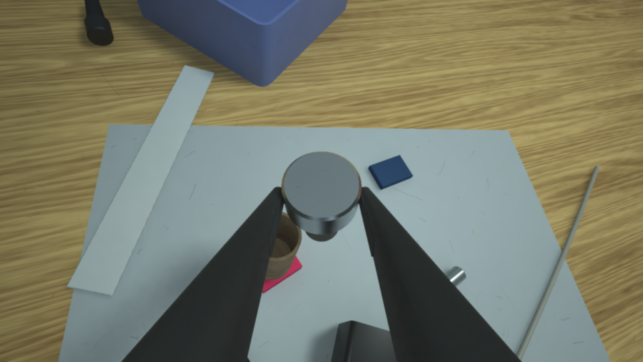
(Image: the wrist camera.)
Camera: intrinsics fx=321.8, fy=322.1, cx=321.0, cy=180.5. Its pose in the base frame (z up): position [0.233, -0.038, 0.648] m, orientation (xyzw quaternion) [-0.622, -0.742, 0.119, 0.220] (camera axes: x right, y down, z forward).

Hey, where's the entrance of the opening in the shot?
(276, 235)

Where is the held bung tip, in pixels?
(321, 224)

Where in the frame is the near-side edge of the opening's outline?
(267, 256)

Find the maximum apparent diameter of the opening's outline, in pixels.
46

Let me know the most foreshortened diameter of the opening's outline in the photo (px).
44

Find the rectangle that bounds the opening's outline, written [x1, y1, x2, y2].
[253, 214, 298, 257]

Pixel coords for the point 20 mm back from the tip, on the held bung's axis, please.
(321, 206)

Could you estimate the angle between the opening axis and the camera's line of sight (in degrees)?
18

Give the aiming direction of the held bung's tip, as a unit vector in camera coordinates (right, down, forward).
[0.00, 0.50, 0.87]

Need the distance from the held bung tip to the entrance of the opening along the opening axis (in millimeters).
7

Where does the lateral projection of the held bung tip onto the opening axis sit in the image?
(277, 230)

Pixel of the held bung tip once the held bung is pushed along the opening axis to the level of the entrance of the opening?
(319, 229)

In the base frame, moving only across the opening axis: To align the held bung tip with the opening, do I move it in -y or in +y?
-y

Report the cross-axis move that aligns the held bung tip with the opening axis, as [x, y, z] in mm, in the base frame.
[6.9, -19.7, 0.0]

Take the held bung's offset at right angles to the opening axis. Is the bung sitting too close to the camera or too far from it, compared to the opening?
Too far

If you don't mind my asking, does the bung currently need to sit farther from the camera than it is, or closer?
closer

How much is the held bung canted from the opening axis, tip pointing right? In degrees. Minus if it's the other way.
11

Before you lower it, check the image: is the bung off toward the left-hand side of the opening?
No

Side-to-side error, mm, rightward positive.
18 mm

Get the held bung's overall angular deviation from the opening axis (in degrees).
11
